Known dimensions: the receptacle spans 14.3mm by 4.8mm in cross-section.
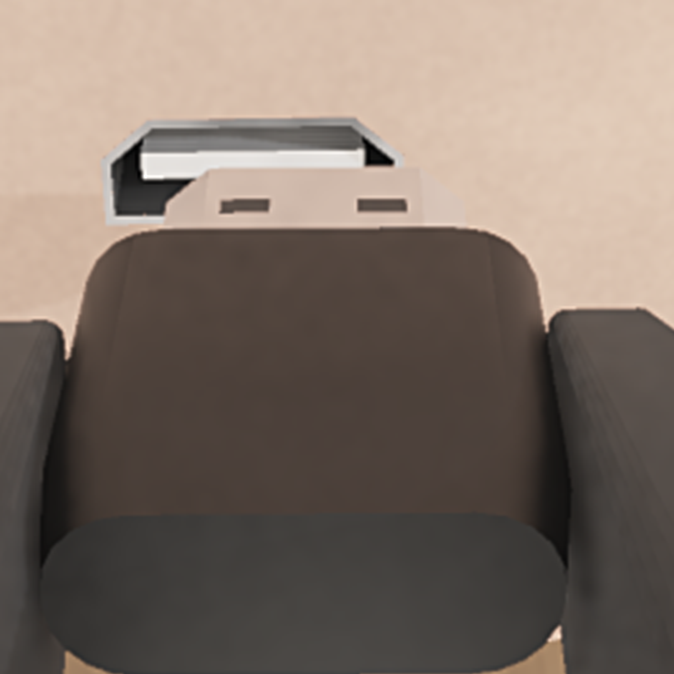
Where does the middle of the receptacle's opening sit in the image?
x=252, y=170

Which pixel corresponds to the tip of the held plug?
x=315, y=208

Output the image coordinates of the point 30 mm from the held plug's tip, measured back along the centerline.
x=304, y=596

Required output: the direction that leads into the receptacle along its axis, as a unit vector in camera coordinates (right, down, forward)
[-0.05, -0.55, 0.83]

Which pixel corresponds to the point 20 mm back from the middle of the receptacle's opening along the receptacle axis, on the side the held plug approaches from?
x=247, y=371

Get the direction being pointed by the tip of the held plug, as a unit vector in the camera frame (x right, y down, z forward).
[-0.02, -0.57, 0.82]

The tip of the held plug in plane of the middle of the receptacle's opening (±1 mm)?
no

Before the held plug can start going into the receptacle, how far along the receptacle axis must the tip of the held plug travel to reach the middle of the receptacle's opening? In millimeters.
7 mm

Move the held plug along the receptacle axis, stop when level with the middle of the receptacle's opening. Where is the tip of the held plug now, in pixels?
x=313, y=151

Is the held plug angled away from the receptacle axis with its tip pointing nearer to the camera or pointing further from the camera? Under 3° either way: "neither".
neither

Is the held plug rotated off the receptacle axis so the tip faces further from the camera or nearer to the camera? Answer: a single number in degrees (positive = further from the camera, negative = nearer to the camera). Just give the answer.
-0.8

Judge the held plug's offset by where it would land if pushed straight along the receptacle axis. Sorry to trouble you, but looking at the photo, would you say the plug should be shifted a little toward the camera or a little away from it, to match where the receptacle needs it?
away

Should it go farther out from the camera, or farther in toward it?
Farther out from the camera, 1 mm.

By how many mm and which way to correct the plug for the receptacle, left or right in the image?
3 mm left

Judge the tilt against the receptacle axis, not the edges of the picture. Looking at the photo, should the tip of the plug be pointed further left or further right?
It should be pointed further left.

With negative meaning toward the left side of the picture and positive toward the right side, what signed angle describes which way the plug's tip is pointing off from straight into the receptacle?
+1.7°
